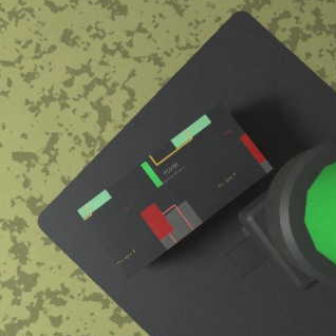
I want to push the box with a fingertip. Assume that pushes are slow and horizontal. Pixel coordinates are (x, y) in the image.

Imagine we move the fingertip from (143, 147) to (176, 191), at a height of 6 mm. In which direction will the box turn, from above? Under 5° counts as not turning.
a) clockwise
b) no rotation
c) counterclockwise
b
